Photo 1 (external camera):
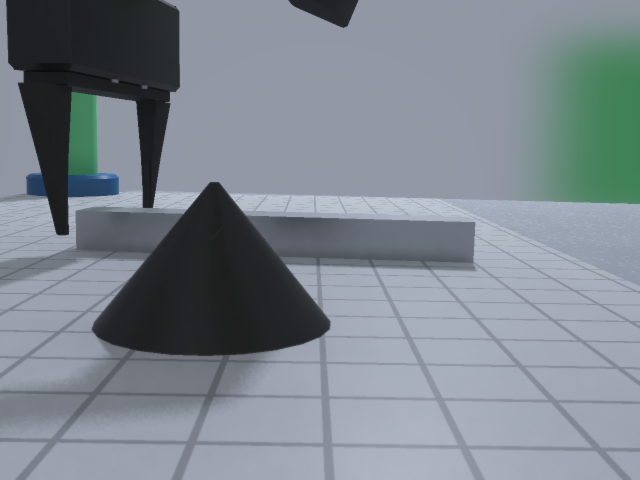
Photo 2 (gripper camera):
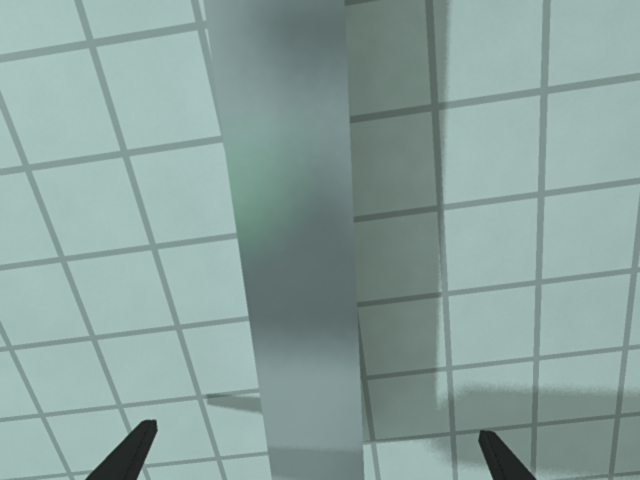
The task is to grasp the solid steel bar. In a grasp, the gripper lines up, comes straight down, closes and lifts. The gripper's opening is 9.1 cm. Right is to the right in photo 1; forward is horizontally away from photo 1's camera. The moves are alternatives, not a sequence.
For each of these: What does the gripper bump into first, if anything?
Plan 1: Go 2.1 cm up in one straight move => Nothing
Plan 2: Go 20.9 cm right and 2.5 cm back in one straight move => Nothing
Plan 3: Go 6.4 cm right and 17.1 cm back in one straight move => The solid steel bar
